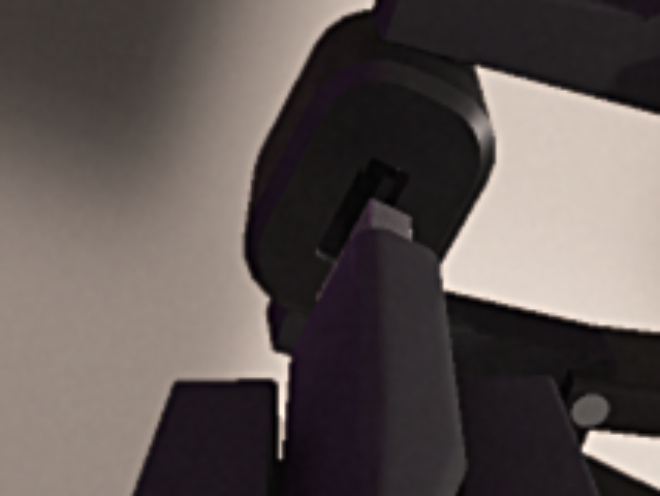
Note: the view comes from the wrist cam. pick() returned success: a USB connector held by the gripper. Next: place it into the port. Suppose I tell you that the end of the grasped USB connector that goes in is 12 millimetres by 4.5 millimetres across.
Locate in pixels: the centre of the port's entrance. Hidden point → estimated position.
(362, 215)
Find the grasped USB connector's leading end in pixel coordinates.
(363, 256)
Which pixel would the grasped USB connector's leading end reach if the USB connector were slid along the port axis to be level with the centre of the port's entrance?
(361, 209)
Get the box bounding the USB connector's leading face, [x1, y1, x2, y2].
[316, 196, 411, 314]
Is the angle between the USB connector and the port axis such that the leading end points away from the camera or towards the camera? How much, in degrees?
0 degrees
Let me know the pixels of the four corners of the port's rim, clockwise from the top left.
(367, 154), (411, 175), (357, 273), (314, 254)
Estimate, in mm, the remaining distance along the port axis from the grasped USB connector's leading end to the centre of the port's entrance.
11.7 mm
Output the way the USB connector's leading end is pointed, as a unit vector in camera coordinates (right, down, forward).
[0.01, -0.30, 0.95]
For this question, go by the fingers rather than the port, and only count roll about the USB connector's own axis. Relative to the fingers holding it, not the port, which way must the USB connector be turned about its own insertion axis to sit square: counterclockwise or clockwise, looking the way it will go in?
Counterclockwise
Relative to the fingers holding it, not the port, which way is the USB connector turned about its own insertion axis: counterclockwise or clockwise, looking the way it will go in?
Clockwise
